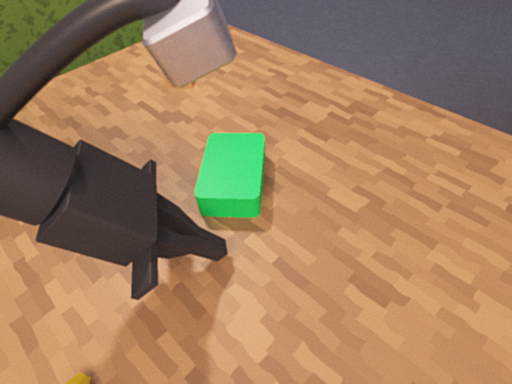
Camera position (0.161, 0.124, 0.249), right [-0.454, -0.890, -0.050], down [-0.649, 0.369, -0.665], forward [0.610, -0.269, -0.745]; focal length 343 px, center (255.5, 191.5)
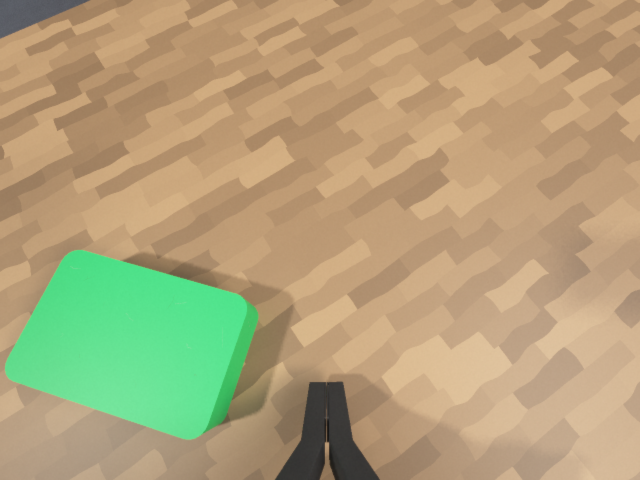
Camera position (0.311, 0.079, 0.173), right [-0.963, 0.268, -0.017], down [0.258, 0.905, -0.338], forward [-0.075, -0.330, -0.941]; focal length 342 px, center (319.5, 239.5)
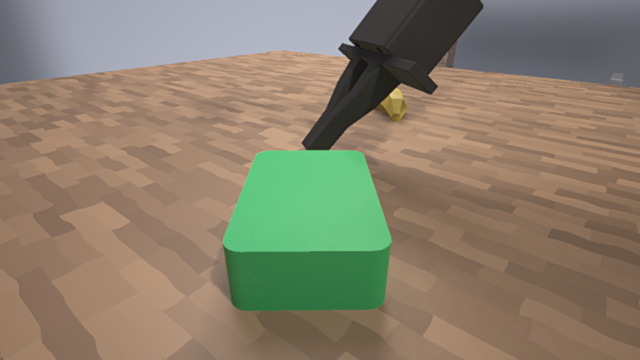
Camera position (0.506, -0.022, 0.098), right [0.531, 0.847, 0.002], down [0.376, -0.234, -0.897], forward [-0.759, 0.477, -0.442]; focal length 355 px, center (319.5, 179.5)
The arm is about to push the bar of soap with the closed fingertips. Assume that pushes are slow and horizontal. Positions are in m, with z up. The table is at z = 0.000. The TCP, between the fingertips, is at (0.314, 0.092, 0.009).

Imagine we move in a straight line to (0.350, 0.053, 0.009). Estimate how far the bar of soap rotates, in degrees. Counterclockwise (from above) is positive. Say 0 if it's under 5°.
7
